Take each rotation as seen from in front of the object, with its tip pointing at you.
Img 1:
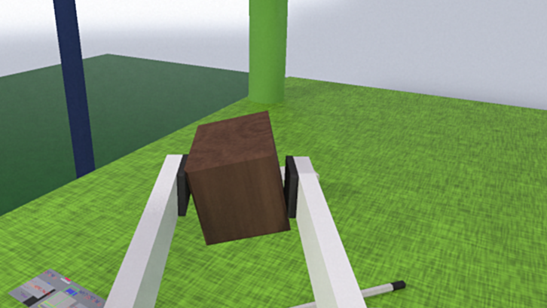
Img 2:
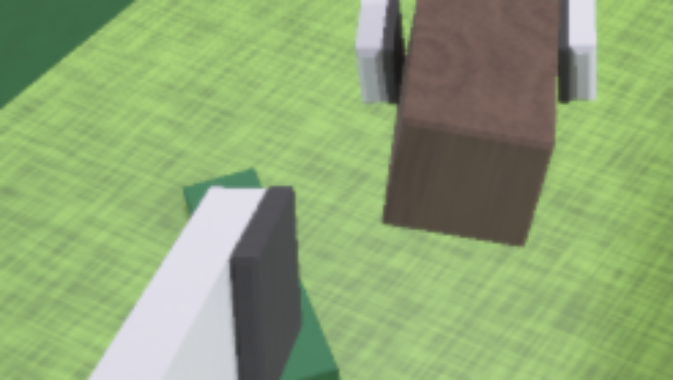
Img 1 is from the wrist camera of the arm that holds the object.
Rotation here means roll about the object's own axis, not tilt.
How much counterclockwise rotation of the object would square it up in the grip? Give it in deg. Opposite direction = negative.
14
